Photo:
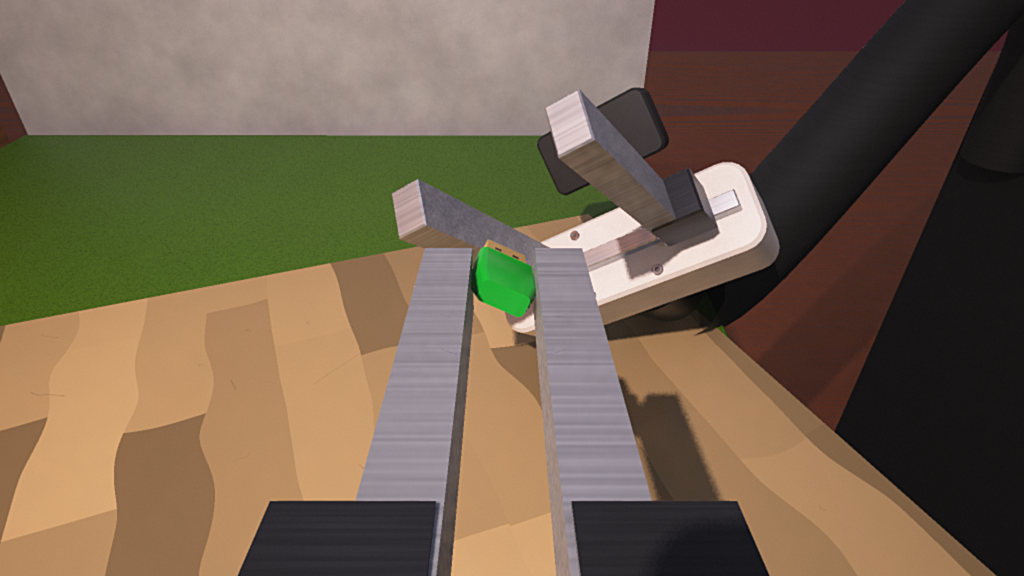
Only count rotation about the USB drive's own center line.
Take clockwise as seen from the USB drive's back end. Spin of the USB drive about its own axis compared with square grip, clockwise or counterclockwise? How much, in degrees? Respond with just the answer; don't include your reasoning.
25° clockwise
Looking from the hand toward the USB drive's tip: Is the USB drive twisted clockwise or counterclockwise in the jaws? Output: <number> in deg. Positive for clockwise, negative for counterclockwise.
25
